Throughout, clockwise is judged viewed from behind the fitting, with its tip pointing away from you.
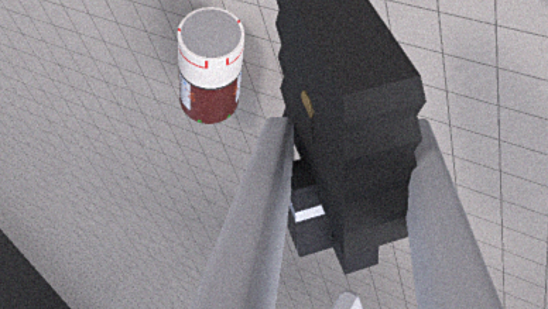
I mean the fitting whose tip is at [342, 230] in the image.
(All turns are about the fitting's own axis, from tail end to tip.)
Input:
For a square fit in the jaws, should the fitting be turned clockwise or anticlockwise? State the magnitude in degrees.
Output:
clockwise, 21 degrees
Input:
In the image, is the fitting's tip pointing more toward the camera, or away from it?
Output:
away
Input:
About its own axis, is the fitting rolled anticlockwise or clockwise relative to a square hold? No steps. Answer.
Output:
anticlockwise
